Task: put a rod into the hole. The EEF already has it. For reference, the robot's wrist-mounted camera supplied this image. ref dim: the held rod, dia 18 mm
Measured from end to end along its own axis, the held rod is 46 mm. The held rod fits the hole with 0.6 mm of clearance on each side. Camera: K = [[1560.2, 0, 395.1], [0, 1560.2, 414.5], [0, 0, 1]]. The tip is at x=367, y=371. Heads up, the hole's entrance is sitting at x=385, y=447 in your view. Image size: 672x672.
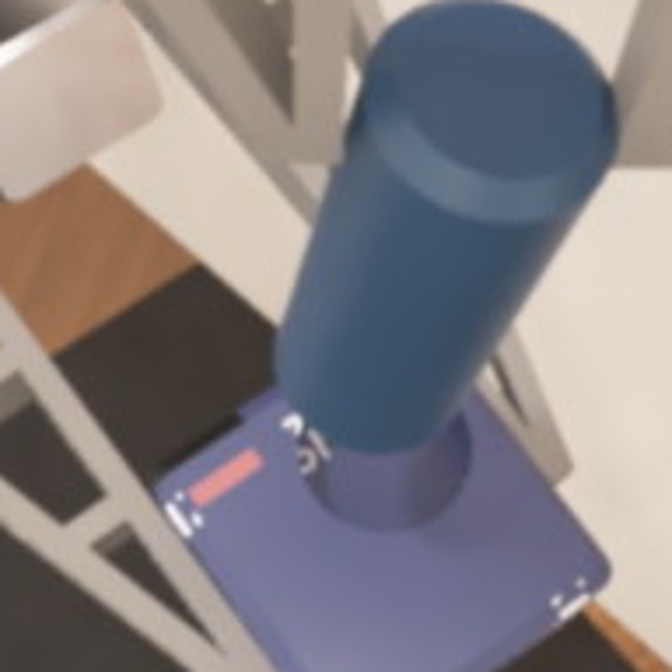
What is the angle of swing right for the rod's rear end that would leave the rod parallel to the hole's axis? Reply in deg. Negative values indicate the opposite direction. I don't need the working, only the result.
-7
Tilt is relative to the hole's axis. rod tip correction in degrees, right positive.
7
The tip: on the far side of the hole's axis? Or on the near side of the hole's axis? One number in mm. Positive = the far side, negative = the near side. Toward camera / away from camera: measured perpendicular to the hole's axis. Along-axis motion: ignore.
-0.9
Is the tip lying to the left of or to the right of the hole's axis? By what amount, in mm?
3.2 mm left
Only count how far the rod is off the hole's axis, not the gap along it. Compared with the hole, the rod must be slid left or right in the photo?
Right
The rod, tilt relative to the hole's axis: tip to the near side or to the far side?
Near side
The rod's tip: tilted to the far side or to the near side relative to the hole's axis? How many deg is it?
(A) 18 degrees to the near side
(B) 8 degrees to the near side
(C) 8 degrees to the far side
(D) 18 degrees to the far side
B
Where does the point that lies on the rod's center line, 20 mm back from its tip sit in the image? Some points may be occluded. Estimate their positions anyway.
x=415, y=270
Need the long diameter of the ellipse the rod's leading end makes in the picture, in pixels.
151
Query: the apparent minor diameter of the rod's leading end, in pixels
134
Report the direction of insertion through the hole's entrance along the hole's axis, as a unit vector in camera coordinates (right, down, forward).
[-0.07, 0.29, 0.96]
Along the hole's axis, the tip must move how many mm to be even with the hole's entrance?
27.2 mm
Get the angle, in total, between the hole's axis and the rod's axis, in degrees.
10
